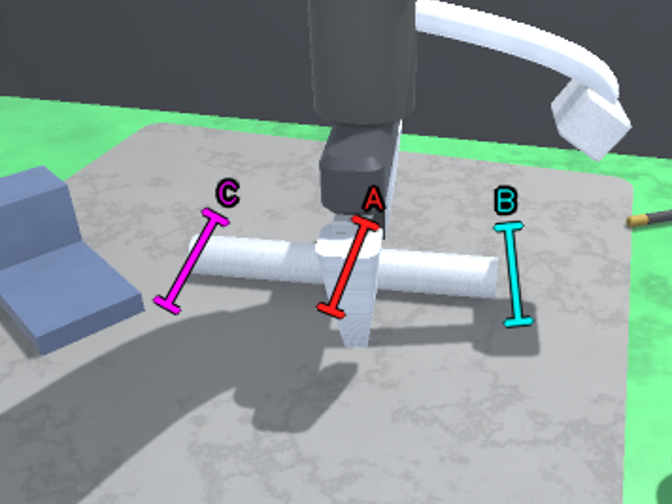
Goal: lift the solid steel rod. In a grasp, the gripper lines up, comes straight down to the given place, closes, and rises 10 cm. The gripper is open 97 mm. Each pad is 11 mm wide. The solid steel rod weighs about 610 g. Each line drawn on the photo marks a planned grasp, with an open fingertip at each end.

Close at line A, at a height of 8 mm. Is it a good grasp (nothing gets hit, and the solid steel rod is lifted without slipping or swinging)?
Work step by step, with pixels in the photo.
Open fingertips: (330, 310) and (365, 223)
Way in: clear.
The fingers overlap it by 16 mm from their tips.
Width at the pads: 23 mm
Once gripped, the pads press on it head-on.
Weight: about 610 g
Center of mass: (342, 265), 3 mm horizontally from the middle of where it's gripped
The pads can hold that.
Answer: Yes.
